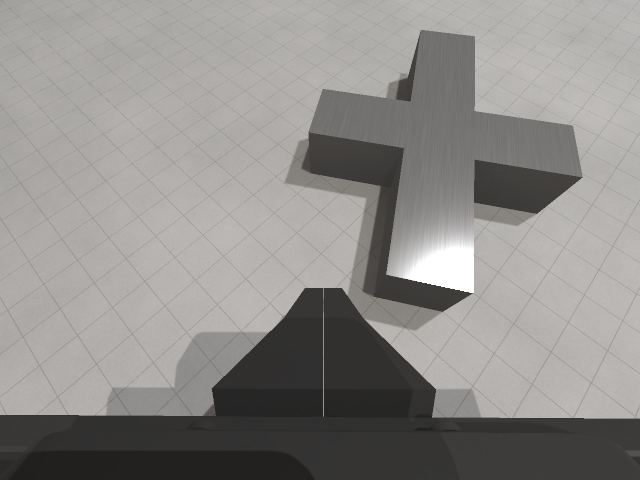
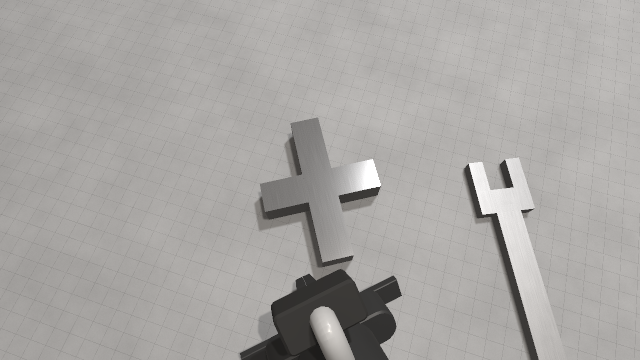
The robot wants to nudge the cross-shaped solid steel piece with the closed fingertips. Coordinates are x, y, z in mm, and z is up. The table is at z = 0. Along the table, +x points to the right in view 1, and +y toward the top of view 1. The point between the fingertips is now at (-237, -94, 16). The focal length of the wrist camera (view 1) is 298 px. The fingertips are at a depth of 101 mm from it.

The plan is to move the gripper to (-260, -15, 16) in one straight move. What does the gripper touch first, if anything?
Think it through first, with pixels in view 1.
Path of the gripper's tip: (323, 294) to (271, 124)
Height above the table: 16 mm to 16 mm
Nothing is in the way.
Answer: Nothing

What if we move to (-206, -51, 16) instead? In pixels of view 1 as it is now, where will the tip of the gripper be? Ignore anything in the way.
(398, 189)

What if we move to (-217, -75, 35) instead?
(387, 217)
